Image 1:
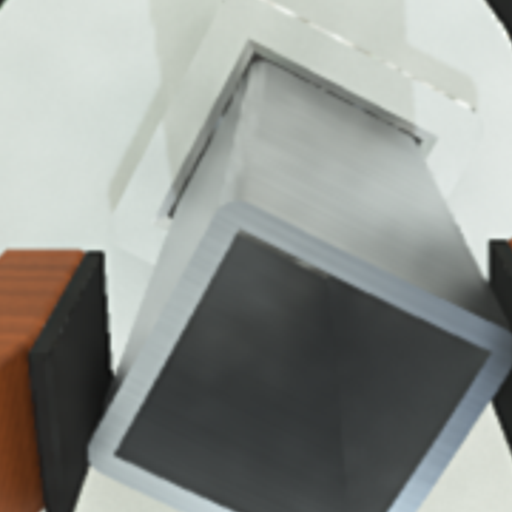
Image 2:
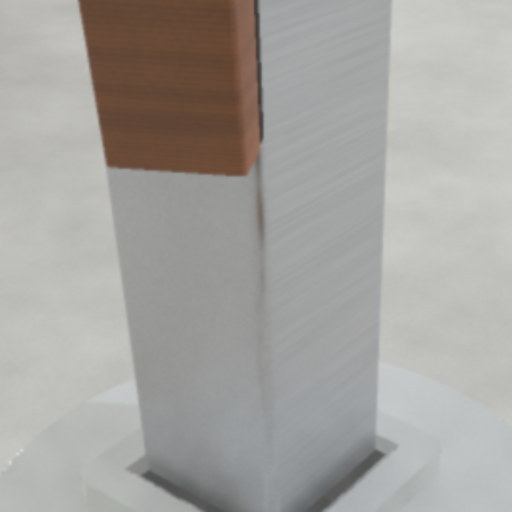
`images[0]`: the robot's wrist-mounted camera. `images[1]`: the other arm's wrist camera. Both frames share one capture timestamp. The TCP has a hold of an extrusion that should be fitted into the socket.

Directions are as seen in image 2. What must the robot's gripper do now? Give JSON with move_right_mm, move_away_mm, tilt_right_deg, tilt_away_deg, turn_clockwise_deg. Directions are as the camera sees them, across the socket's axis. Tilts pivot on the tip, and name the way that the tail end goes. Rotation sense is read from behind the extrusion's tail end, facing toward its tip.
{"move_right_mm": 0.3, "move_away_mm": -0.3, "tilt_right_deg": 0, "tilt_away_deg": 0, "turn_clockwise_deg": 0}

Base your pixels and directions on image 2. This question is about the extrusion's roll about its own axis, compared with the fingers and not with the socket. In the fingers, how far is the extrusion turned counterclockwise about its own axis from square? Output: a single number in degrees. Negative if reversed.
-29
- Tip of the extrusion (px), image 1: [295, 179]
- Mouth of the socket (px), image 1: [294, 181]
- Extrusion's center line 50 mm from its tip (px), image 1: [297, 283]
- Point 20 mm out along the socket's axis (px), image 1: [295, 216]
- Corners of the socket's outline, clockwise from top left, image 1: [253, 53], [424, 141], [332, 302], [165, 219]
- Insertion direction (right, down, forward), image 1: [0.04, -0.11, 0.99]
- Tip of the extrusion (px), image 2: [263, 455]
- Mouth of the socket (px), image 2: [265, 457]
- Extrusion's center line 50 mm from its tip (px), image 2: [250, 195]
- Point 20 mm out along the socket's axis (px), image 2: [261, 364]
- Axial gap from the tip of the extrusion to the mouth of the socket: 0 mm
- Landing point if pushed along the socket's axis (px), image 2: [263, 456]
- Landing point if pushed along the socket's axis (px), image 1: [295, 179]

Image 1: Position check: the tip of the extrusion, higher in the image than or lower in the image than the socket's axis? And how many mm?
0 mm
